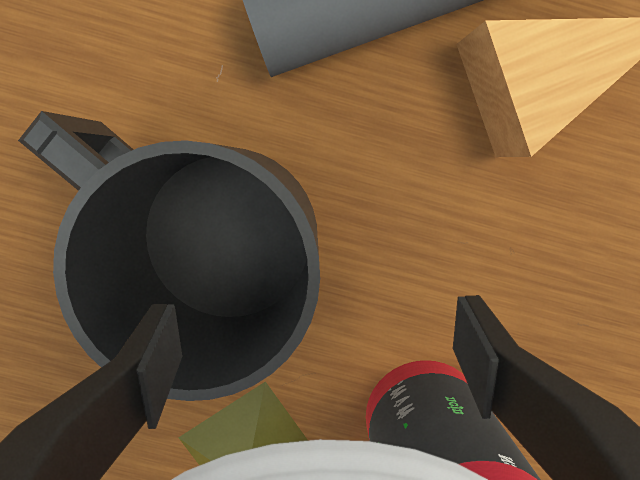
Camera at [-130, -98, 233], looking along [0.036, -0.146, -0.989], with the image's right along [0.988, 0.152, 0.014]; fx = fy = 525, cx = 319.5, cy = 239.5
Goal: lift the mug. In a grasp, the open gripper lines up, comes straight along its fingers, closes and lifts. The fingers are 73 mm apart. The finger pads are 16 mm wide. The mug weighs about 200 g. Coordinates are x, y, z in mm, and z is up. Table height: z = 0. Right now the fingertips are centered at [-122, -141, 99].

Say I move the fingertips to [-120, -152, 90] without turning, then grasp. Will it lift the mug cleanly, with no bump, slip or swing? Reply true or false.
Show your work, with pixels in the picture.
Open fingertips: [190, 360] and [446, 352]
Their height above the table: 90 mm
Way in: clear.
Between the pads: nothing. They close 8 mm short of it.
Answer: false

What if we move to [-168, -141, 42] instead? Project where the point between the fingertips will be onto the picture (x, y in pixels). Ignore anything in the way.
[192, 260]

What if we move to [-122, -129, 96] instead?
[323, 282]

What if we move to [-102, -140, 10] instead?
[362, 266]
